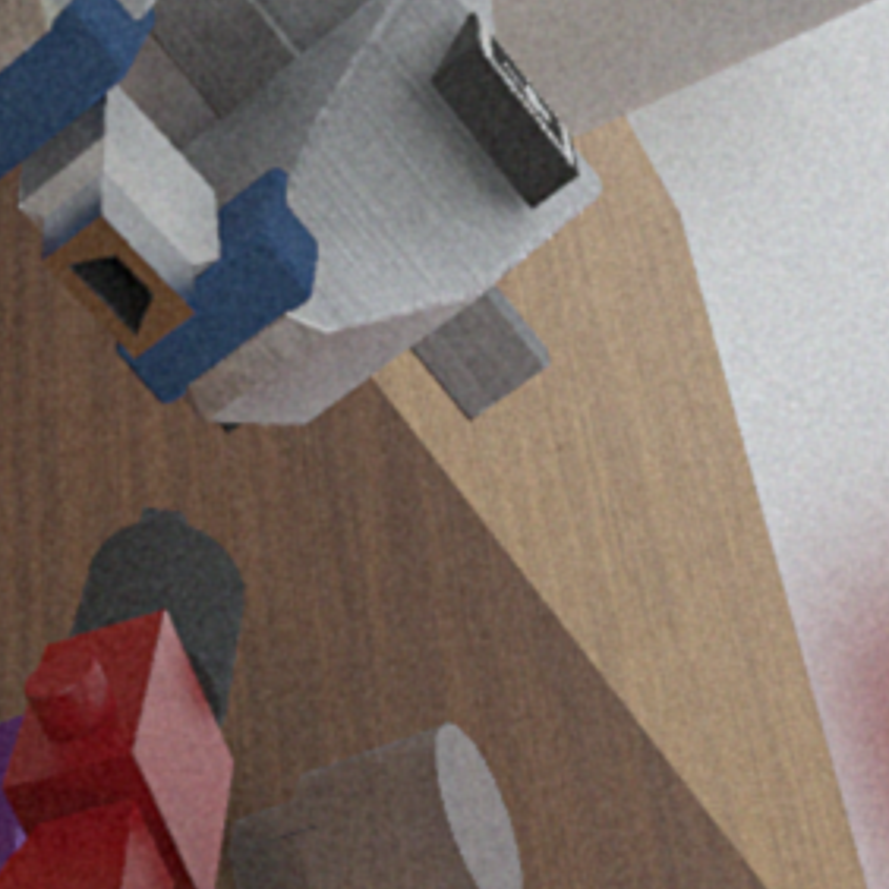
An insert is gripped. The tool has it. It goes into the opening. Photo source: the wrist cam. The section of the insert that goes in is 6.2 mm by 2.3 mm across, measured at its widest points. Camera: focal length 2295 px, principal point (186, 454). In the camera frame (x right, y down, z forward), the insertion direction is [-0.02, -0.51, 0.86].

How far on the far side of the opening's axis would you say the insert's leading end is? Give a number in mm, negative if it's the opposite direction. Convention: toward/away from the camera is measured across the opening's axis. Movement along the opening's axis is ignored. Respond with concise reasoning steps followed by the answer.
Tip at (177, 539), opening at (118, 287)
Gap along the axis ≈ 26.5 mm
Pushed straight in, it lands at (171, 349)
Its miss has a component of 62.1 px away from the camera
Scale that way ≈ 12.02 px/mm
Offset = 62.1 / 12.02 = 5.2 mm
Final answer: 5.2
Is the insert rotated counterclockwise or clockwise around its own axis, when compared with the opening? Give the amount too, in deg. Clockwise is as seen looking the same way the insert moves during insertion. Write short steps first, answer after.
Across its tip, its midline runs from (161, 544) to (193, 534)
Matched to the opening, that would run from (163, 549) to (191, 530)
So it's rolled about 18° clockwise
Final answer: 18° clockwise
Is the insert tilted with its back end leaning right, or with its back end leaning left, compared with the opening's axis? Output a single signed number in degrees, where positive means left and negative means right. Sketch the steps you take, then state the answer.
Tip at (177, 539)
30 mm back along its center line: (117, 804)
If it were straight, that would be at (186, 840)
The difference has a component of 69.0 px left
At about 18.73 px/mm, that's 69.0 / 18.73 = 3.7 mm
Its back end leans asin(3.7 / 30) = 7° that way, so its tip points right
Final answer: 7
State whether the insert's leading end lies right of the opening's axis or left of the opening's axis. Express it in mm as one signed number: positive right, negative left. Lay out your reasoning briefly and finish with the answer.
Tip at (177, 539), opening at (118, 287)
Gap along the axis ≈ 26.5 mm
Pushed straight in, it lands at (171, 349)
Its miss has a component of 52.1 px right
Scale that way ≈ 13.46 px/mm
Offset = 52.1 / 13.46 = 3.9 mm
Final answer: 3.9
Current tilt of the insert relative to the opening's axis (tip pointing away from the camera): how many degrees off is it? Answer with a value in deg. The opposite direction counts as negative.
4
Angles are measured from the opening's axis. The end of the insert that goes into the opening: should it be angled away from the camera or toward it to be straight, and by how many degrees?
Toward the camera, 4°
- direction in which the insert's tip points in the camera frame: [0.10, -0.44, 0.89]
